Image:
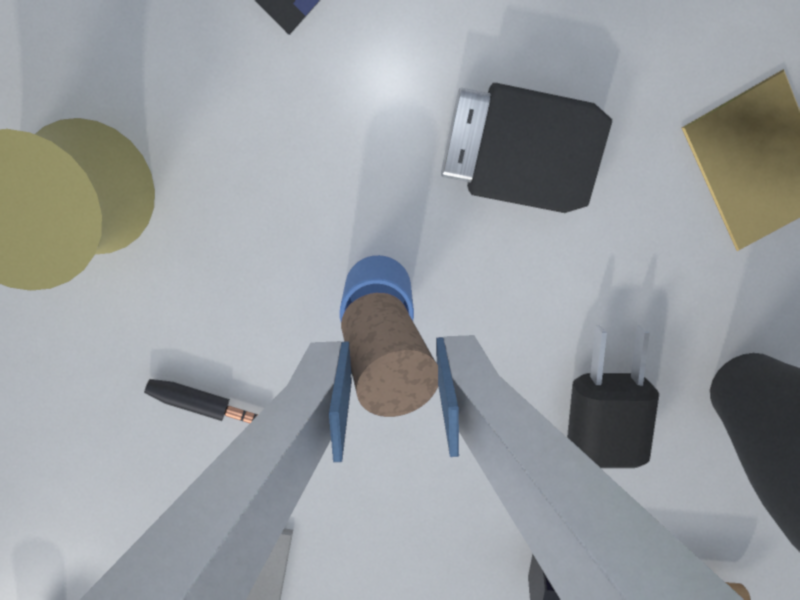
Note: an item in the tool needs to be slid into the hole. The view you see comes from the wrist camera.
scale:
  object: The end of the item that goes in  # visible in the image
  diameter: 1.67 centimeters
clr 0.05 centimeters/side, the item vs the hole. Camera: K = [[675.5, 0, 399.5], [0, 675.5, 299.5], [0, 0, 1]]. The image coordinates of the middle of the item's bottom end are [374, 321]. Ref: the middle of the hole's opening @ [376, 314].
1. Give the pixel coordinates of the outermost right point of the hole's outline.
[409, 316]
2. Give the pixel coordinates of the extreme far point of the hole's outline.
[375, 345]
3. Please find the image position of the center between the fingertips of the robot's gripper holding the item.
[393, 359]
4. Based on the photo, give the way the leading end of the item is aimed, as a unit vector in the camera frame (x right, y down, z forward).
[-0.25, -0.55, 0.80]
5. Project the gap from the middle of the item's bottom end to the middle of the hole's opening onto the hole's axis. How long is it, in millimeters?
26 mm
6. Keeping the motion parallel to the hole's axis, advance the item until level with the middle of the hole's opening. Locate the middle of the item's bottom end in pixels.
[376, 288]
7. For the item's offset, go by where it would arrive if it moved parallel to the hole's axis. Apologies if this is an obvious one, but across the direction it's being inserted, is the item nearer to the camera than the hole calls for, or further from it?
nearer
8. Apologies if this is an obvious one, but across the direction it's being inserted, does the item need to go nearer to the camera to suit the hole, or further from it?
further
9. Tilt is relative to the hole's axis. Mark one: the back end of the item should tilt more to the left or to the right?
left
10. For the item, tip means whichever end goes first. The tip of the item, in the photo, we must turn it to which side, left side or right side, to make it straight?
right
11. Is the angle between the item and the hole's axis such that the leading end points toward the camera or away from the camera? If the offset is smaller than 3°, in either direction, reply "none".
toward
